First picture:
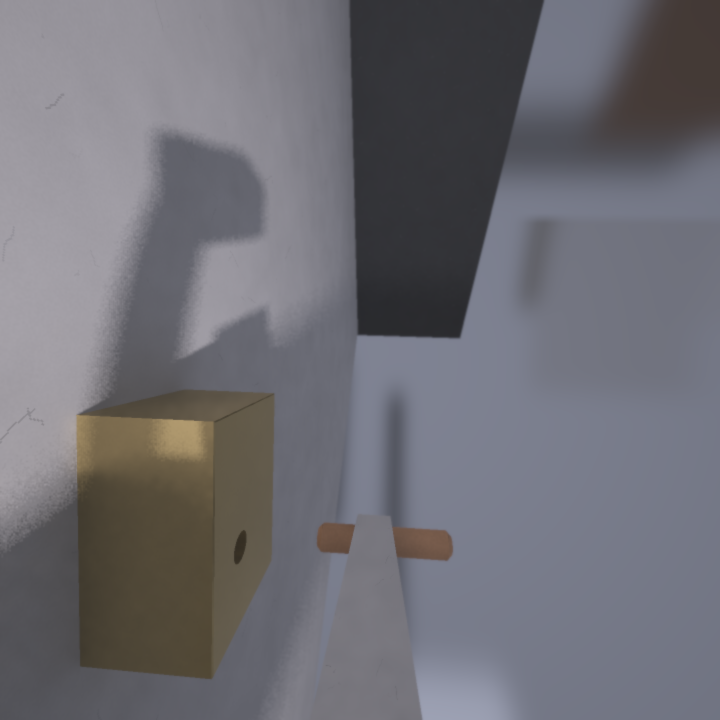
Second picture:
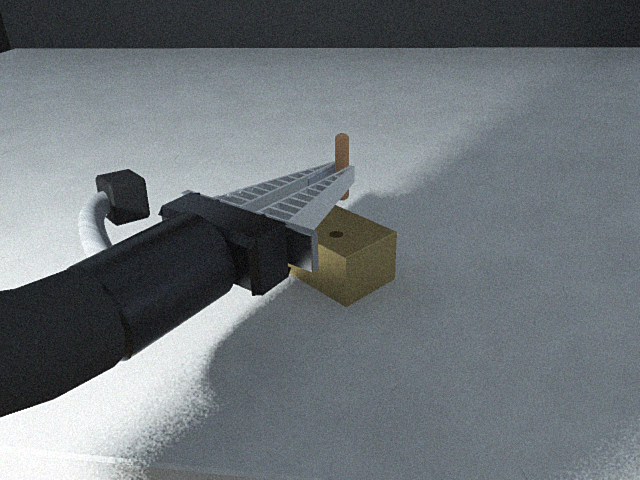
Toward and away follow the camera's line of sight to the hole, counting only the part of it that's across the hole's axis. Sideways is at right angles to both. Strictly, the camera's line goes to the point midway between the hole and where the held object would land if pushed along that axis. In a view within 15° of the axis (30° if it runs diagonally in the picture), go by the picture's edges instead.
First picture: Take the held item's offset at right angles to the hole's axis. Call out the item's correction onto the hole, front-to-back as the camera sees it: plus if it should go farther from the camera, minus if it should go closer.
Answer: -5.5 mm

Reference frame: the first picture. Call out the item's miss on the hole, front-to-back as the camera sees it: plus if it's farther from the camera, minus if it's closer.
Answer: +5.5 mm

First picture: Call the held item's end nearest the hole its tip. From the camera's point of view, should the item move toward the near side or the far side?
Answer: Toward the near side.

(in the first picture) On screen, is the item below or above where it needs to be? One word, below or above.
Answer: above
